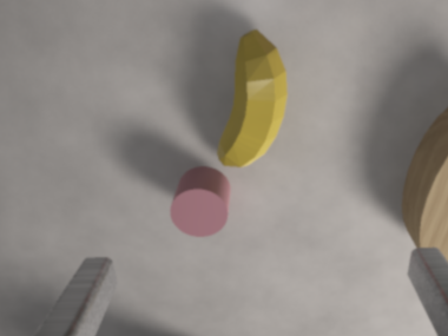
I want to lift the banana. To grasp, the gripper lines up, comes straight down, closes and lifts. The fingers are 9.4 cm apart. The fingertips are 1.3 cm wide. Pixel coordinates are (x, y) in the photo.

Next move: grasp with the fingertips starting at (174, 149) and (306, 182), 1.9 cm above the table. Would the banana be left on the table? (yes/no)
yes
